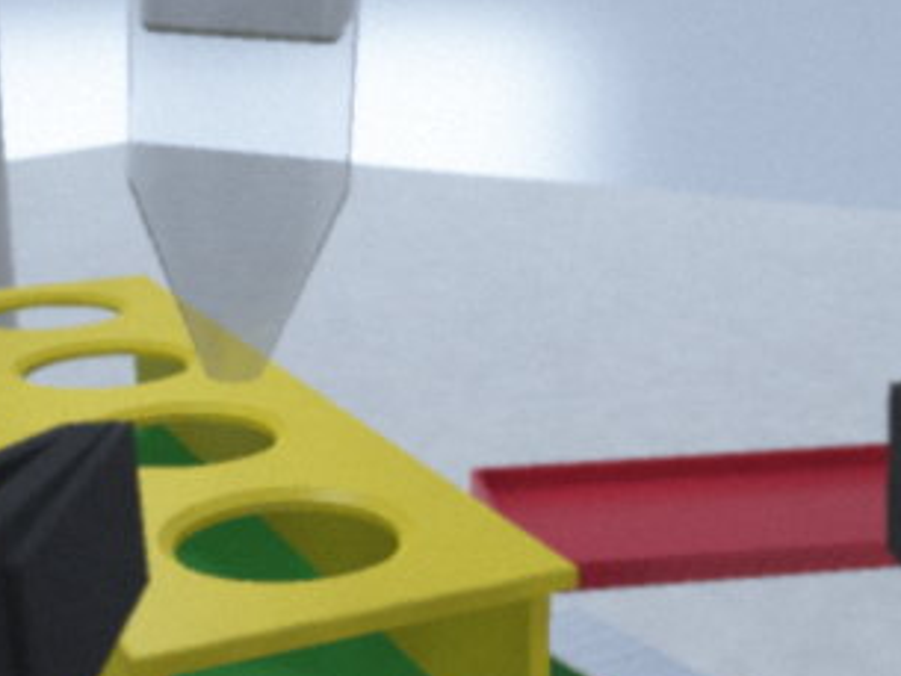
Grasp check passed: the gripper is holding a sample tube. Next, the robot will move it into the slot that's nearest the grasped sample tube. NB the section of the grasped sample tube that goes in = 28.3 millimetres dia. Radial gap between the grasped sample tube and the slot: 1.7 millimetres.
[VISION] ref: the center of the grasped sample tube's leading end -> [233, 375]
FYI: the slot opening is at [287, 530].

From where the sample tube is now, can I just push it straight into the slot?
No. Tilt the sample tube's top 4 deg left, pivoting on its bottom. Shift the sample tube 6.5 mm right and 3.3 mm away from the camera. Then push it straight in.
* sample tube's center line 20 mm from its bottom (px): [237, 225]
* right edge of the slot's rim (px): [400, 525]
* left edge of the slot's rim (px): [171, 536]
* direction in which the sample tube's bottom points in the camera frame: [-0.07, 0.95, 0.29]
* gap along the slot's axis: 23.7 mm
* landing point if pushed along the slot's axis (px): [240, 541]
